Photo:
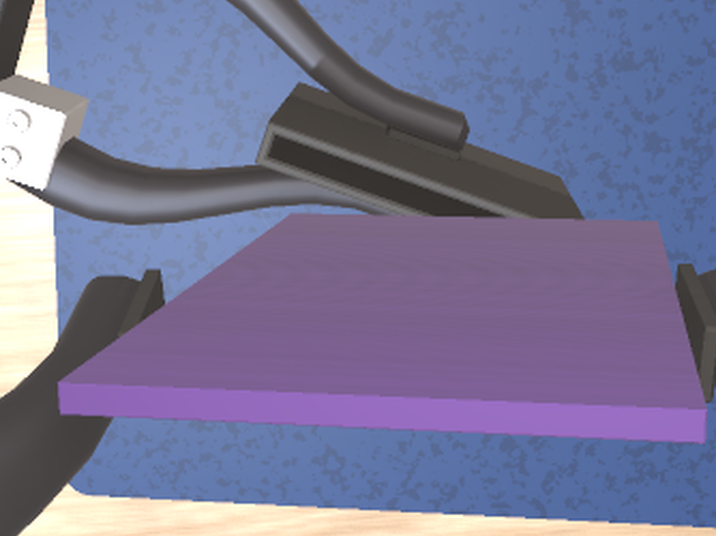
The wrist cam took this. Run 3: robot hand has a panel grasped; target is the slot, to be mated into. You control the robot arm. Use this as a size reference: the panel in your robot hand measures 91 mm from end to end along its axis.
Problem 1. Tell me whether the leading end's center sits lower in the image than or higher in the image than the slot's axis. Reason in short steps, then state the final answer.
Leading end at [470, 226], slot at [427, 201]
Gap along the axis ≈ 28.7 mm
Pushed straight in, it lands at [464, 190]
Its miss has a component of 11.5 px up in the image
Scale that way ≈ 5.09 px/mm
Offset = 11.5 / 5.09 = 2.3 mm
=> higher

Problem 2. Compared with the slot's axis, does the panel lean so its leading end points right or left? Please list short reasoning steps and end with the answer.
Leading end at [470, 226]
50 mm back along its center line: [430, 301]
If it were straight, that would be at [488, 320]
The difference has a component of 58.1 px left
At about 7.84 px/mm, that's 58.1 / 7.84 = 7.4 mm
Its tail end leans asin(7.4 / 50) = 9° that way, so its leading end points right
=> right

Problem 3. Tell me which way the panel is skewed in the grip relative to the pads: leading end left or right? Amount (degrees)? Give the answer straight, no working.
9 degrees right

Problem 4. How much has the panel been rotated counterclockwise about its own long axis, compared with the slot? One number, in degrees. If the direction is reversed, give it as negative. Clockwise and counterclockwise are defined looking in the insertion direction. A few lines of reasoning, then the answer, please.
Across its leading end, its midline runs from [292, 222] to [657, 230]
Matched to the slot, that would run from [301, 159] to [642, 293]
So it's rolled about 21° counterclockwise
=> 21

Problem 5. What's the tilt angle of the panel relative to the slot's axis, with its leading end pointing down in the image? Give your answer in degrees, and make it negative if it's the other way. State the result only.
3

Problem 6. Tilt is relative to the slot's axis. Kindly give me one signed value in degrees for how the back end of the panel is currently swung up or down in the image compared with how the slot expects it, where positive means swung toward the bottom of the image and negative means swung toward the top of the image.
-3°

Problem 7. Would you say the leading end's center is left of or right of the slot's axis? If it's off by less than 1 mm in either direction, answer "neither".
right

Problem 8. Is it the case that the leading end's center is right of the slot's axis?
yes
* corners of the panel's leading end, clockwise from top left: [291, 213], [657, 220], [656, 240], [292, 231]
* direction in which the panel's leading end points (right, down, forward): [0.13, -0.23, 0.96]
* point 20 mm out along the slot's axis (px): [428, 227]
